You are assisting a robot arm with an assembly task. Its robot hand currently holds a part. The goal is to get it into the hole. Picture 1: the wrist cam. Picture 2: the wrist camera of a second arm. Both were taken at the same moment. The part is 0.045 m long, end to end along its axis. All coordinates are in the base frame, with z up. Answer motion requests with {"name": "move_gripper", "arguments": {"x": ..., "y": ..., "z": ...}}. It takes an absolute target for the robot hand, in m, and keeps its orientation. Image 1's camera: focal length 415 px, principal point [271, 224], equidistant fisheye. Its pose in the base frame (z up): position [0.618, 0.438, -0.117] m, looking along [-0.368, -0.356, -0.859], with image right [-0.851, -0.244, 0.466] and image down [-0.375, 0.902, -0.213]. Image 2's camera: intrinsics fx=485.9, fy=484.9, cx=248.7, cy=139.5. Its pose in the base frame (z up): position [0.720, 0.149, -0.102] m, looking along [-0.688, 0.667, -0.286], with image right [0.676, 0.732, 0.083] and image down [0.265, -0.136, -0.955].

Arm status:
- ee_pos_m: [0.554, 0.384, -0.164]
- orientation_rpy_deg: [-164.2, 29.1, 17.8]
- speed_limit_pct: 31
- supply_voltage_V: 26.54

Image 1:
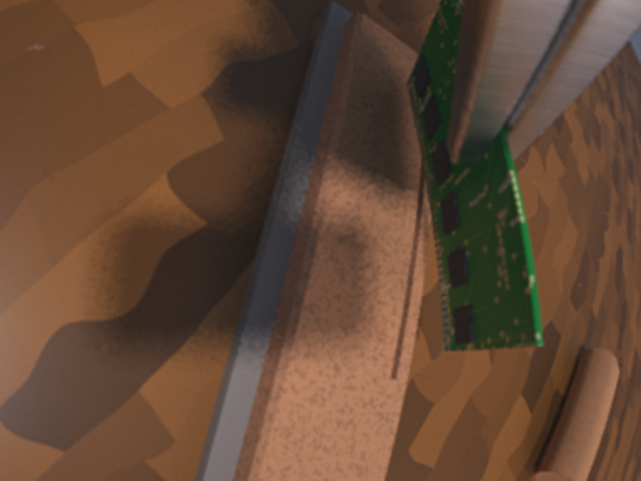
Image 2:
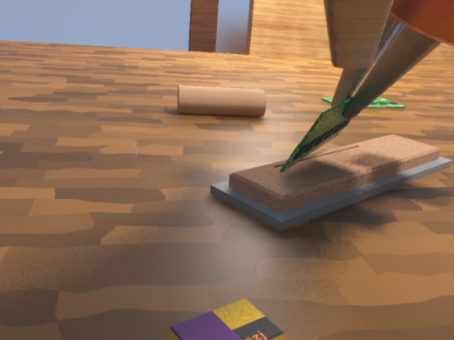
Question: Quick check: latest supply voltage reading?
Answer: 26.54 V
